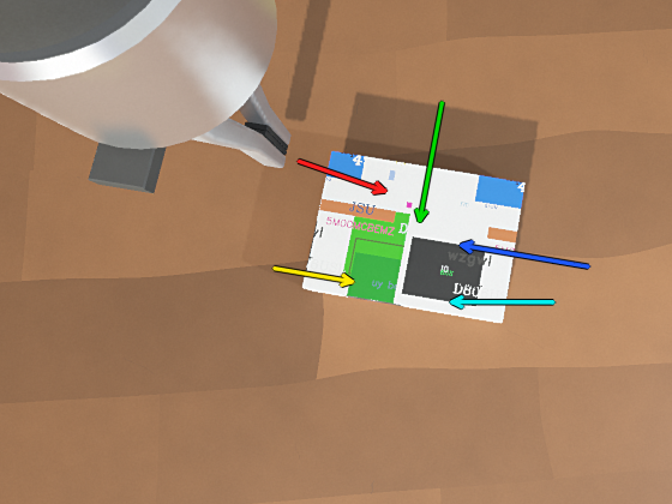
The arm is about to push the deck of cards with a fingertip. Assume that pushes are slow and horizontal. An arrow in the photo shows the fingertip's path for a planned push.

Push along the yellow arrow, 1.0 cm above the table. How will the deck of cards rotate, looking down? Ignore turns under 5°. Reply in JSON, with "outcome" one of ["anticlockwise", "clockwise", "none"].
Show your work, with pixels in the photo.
The push goes from [274, 268] to [351, 281].
In the photo, it goes mostly right.
The center of mass is at [417, 238].
The push's line passes below the center of mass.
Pushing right, below the center of mass, turns it counterclockwise.
Answer: {"outcome": "anticlockwise"}
